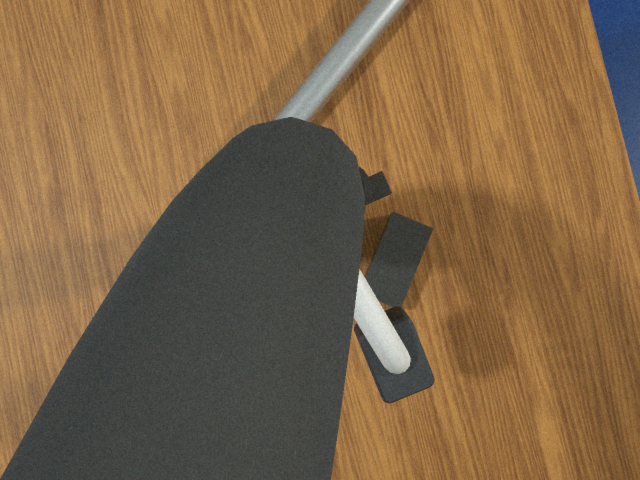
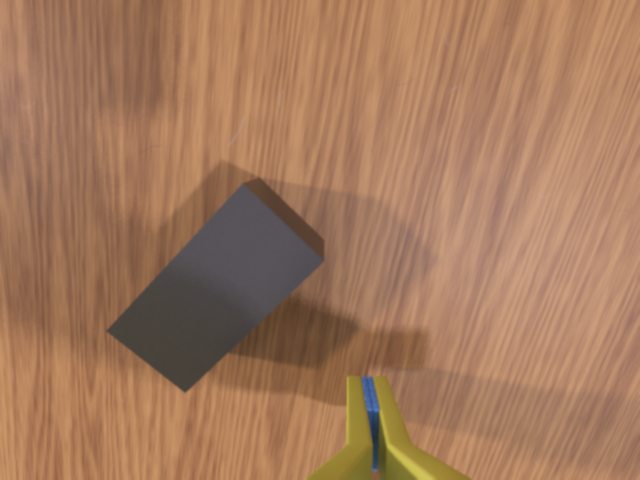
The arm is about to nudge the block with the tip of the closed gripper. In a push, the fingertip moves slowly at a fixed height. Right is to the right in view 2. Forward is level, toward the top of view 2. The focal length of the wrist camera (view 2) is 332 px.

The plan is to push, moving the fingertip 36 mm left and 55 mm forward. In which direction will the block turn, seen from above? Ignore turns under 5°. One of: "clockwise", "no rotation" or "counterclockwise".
counterclockwise

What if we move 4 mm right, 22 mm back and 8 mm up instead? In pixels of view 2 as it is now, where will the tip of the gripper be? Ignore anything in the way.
(380, 477)

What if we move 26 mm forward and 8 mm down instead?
(366, 325)
